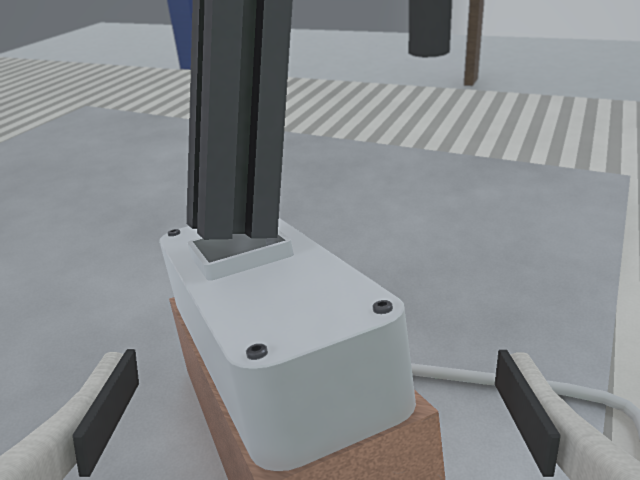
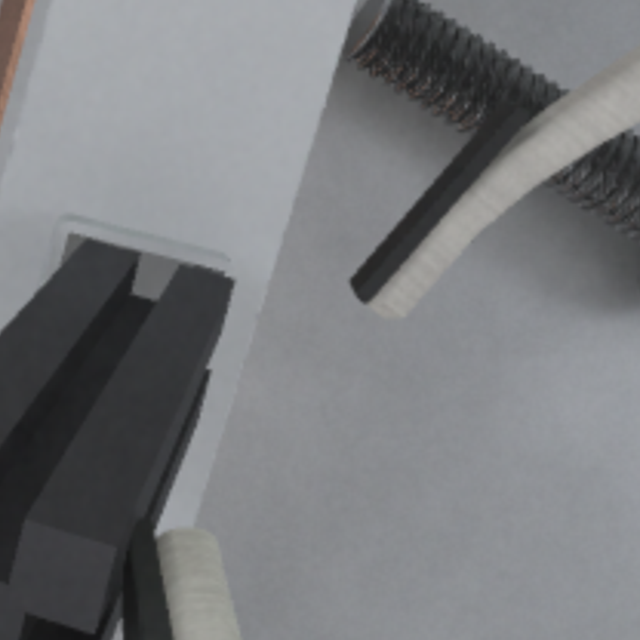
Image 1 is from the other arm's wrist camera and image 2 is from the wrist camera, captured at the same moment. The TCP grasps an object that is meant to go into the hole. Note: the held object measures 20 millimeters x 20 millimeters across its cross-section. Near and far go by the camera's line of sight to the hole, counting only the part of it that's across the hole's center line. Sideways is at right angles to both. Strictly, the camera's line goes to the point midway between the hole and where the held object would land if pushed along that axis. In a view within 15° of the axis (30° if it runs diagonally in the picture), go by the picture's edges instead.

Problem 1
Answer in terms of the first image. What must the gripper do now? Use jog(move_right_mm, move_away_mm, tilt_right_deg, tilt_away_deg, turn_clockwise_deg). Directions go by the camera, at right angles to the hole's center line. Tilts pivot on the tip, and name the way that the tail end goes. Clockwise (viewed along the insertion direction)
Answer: jog(1.2, 1.5, -15, -5, 2)

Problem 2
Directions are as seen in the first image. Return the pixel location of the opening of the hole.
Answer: (237, 240)

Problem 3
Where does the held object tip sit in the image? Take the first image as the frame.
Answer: (230, 230)

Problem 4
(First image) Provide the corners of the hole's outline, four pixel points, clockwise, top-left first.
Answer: (192, 241), (261, 222), (286, 240), (209, 262)

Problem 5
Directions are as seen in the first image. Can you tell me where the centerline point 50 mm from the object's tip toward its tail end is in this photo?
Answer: (239, 41)

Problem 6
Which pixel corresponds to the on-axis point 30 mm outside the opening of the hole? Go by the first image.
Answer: (214, 135)

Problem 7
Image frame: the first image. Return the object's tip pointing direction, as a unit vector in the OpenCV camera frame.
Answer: [-0.08, 0.97, 0.22]

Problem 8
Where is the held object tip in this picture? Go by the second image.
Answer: (142, 330)

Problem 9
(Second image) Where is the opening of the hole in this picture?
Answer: (125, 328)

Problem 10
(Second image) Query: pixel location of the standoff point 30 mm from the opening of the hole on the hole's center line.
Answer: (152, 403)

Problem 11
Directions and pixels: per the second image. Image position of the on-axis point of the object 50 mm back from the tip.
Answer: (70, 449)

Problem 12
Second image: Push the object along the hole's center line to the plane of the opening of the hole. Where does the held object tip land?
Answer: (139, 321)

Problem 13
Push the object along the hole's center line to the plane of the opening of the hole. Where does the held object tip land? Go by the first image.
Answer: (233, 243)
